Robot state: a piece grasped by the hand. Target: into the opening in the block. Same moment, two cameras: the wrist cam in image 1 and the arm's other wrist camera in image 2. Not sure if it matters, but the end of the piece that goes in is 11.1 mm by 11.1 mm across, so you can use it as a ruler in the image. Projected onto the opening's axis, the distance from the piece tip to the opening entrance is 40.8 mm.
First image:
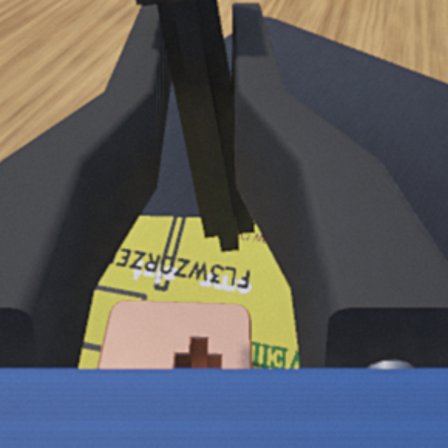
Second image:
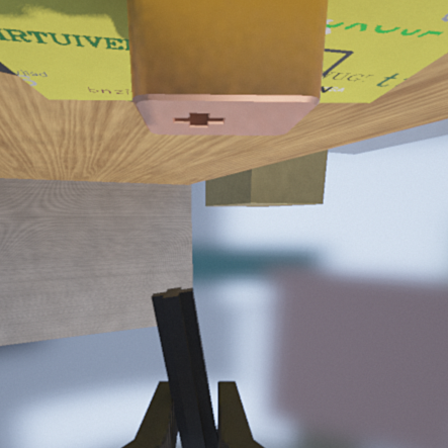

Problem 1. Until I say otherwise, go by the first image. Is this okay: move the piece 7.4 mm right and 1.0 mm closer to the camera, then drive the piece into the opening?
No. That move goes the wrong way. Swing the piece's tail end 9° right, pivoting on its tip. Move the piece 7.4 mm left and 1.0 mm closer to the camera. Then guide it straight in.
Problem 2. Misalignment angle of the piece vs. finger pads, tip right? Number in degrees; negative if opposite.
+9
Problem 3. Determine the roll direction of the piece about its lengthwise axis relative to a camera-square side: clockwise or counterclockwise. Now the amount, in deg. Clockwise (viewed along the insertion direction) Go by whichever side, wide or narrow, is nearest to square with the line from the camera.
8° clockwise
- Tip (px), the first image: (229, 227)
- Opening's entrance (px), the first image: (197, 364)
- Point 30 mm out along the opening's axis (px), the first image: (196, 269)
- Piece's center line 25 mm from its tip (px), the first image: (212, 133)
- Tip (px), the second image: (172, 292)
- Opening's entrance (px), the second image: (198, 120)
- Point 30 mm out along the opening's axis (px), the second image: (199, 251)
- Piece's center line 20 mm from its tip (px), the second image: (184, 360)
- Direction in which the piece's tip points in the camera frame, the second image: [-0.15, -0.95, -0.26]
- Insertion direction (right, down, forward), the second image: [0.00, -0.96, -0.27]
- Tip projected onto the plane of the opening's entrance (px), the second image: (167, 122)
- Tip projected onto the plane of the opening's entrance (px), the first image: (228, 359)
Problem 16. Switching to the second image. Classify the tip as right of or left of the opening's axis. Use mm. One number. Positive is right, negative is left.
-7.3
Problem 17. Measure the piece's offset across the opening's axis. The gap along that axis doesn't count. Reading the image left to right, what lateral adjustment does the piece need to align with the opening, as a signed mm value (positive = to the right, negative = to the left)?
+7.3 mm
